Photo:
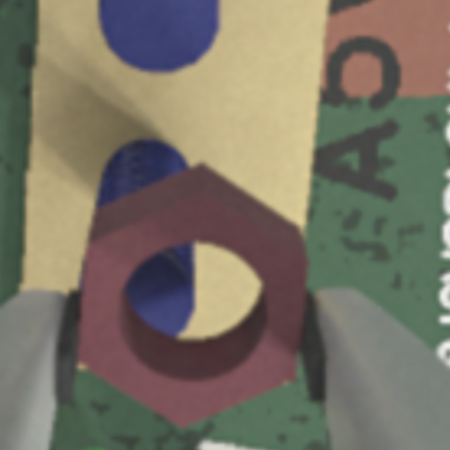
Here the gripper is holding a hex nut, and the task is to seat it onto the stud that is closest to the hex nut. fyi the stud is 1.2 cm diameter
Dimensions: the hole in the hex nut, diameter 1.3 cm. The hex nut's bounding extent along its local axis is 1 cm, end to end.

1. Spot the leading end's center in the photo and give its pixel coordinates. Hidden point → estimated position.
[192, 274]

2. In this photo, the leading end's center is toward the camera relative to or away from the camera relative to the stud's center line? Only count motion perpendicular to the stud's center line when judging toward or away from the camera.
Toward

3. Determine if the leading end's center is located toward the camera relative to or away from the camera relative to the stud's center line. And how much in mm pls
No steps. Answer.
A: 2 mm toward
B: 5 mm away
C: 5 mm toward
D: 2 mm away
C

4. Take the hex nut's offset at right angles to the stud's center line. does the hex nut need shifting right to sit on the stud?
no

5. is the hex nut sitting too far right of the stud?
yes

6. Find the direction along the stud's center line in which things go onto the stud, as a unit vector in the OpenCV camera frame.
[-0.02, -0.13, 0.99]

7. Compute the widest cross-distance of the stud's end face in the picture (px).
117

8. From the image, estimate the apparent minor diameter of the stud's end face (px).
107

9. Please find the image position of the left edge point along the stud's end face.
[77, 296]

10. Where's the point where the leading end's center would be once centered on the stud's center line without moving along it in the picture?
[133, 323]

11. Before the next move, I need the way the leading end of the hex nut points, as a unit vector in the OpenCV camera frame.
[-0.02, -0.13, 0.99]

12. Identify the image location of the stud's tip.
[136, 299]

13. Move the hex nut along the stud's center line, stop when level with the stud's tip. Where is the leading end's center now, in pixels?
[192, 252]

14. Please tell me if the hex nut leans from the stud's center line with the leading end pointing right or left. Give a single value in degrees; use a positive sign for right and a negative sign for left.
0

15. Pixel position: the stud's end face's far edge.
[133, 352]

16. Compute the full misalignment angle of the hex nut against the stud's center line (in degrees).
0
